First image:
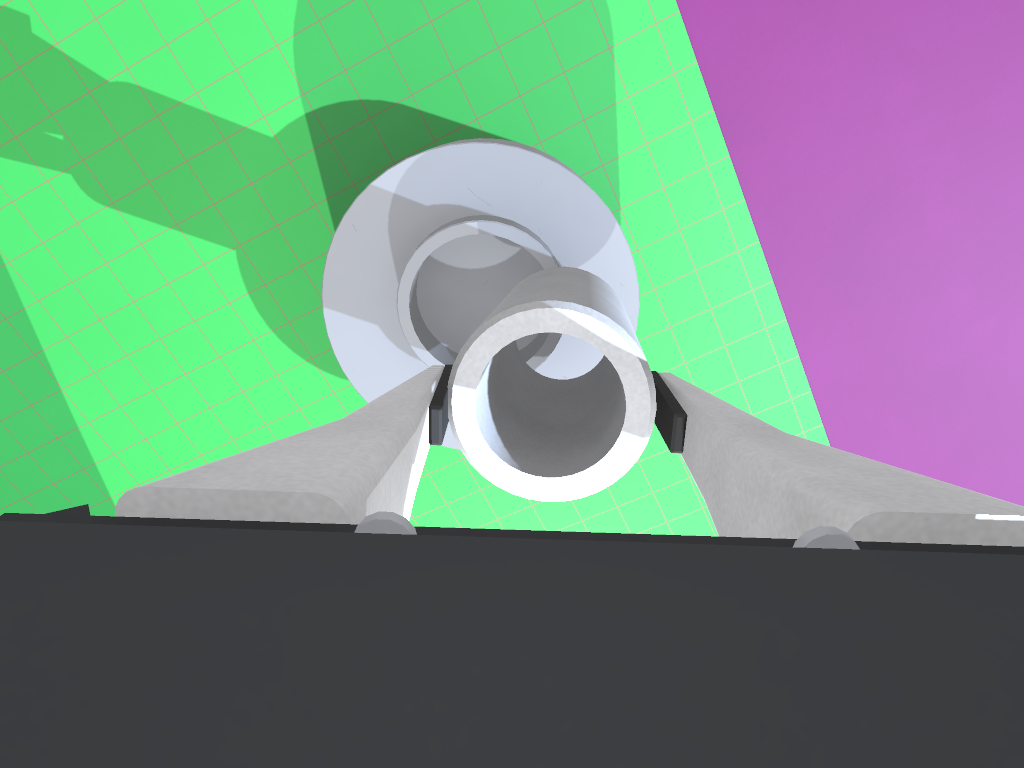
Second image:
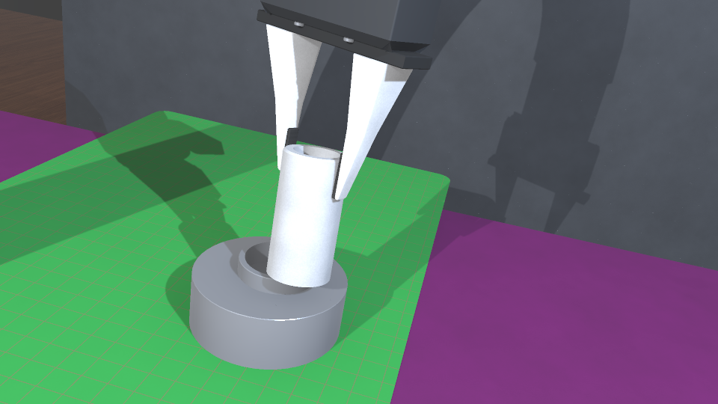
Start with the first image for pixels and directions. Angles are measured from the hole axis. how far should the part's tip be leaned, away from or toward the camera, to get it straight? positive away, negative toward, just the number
-7°

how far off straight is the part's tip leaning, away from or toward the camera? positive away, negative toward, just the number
+7°

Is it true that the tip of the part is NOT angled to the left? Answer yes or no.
yes

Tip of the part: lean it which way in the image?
Left

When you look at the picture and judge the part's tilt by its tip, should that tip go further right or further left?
The tip should go further left.

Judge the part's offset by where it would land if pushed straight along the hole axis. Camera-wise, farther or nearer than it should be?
Farther

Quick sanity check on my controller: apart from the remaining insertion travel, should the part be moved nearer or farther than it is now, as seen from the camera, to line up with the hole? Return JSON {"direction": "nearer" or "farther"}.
{"direction": "nearer"}

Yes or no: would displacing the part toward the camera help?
Yes

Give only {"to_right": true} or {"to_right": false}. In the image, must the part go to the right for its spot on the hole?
{"to_right": false}
